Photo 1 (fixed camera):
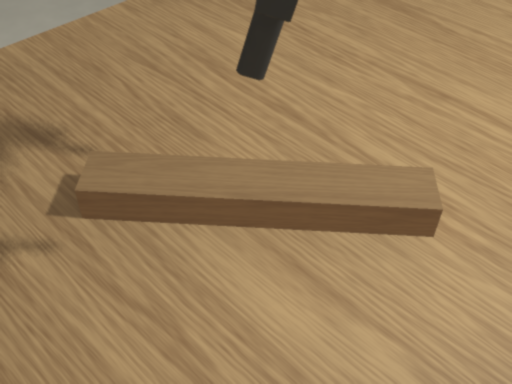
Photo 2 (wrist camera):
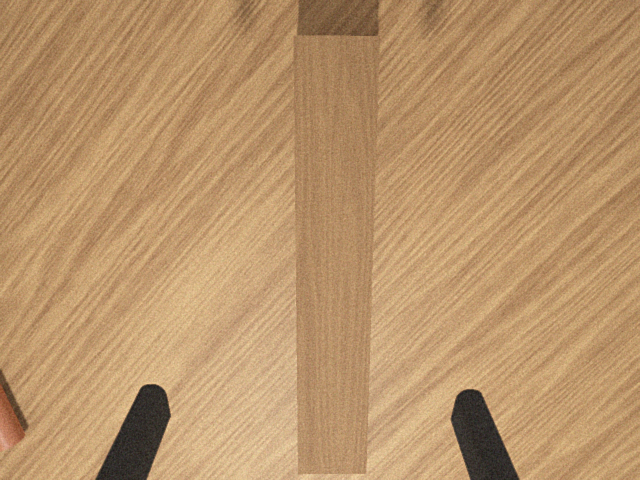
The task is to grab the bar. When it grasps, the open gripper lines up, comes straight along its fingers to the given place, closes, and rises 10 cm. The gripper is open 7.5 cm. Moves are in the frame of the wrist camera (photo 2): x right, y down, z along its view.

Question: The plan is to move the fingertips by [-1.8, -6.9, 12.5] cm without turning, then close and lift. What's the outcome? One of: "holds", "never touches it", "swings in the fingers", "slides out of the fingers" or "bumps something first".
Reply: bumps something first

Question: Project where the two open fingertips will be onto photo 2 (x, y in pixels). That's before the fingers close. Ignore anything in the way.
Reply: [218, 193] and [350, 196]

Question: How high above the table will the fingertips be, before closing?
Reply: 0.7 cm
